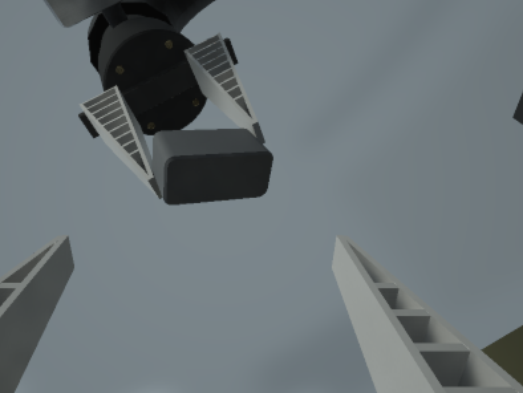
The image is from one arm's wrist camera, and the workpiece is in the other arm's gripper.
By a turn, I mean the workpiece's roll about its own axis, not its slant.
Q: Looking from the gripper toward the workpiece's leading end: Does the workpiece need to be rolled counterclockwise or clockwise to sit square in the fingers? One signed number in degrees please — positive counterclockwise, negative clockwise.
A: -28
